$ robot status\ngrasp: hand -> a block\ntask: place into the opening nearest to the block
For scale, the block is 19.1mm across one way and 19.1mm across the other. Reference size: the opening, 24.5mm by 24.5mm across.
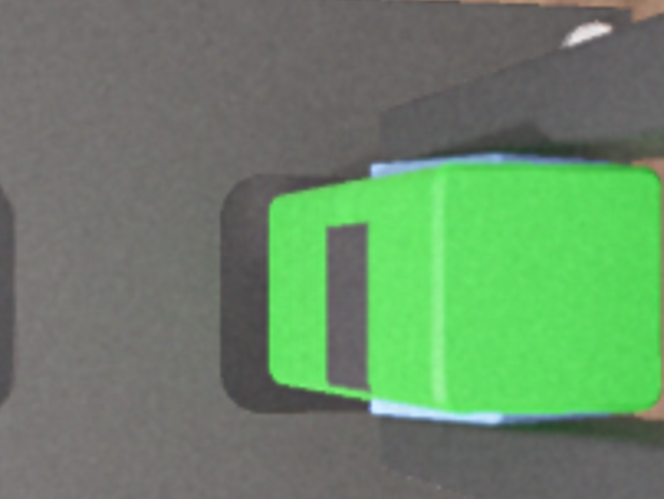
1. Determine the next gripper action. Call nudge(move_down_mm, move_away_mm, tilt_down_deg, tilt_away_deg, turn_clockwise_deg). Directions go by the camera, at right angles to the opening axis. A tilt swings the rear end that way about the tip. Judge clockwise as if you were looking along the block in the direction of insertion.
nudge(0.5, -1.3, 0, 0, 0)
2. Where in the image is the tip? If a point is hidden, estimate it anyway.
x=357, y=289
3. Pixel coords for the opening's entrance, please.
x=334, y=294
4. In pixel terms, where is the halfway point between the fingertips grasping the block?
x=427, y=288
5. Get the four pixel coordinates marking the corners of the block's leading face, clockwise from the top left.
x=274, y=201, x=439, y=203, x=439, y=375, x=274, y=377
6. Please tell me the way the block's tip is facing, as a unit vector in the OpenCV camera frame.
[-0.21, 0.00, 0.98]
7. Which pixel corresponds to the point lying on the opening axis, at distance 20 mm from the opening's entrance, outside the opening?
x=409, y=294
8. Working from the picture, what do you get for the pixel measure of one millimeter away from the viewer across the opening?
9.1
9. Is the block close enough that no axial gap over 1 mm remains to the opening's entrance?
No
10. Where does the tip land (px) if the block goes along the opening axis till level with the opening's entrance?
x=345, y=289
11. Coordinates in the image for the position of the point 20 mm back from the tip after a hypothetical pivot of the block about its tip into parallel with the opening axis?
x=437, y=289
